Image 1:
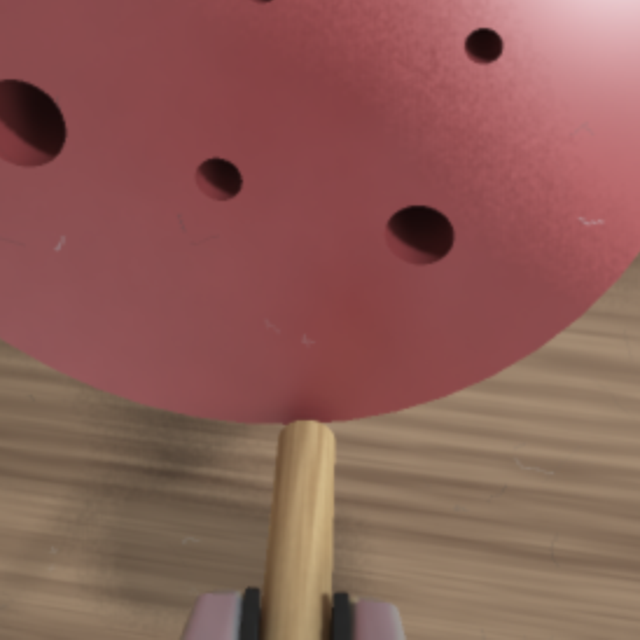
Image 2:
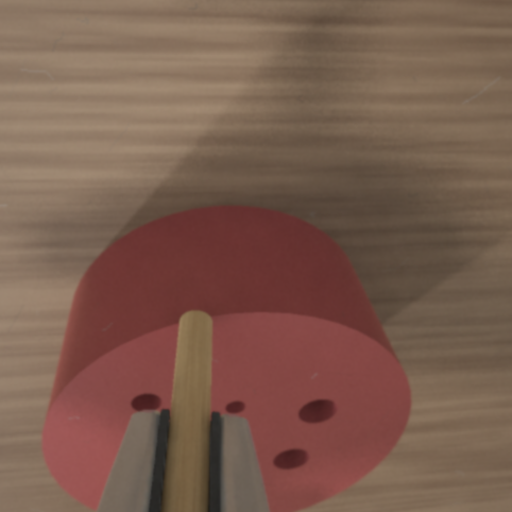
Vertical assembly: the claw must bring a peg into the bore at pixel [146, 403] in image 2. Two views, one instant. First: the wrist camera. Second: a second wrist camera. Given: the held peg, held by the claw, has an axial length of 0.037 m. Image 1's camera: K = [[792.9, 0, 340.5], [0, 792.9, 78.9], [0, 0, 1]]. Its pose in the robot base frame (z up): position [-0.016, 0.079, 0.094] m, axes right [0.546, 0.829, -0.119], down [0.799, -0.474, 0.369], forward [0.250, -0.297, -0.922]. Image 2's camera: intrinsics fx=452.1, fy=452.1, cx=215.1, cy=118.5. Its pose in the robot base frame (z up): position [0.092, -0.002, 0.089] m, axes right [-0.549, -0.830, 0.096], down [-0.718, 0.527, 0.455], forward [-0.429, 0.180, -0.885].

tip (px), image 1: [306, 440]
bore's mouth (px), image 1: [419, 235]
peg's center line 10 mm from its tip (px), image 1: [300, 531]
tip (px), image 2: [196, 322]
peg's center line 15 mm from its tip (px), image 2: [191, 404]
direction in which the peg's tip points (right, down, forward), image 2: [0.01, -0.42, 0.91]
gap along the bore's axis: 1.4 mm
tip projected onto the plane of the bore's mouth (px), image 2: [195, 316]
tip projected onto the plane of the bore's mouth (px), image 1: [308, 430]
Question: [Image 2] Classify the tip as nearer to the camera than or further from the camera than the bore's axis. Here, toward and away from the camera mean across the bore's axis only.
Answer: nearer
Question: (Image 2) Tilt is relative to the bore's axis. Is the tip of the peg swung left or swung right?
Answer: It's swung right.
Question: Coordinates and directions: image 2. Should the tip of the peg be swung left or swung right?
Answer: It should be swung left.
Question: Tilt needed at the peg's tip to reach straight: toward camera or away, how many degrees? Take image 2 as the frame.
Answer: Toward, 2.4°
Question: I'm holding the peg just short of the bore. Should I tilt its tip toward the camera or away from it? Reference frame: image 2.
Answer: Toward the camera.
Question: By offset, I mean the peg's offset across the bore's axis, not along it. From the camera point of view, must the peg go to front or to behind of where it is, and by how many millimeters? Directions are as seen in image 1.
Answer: To front, 25.7 mm
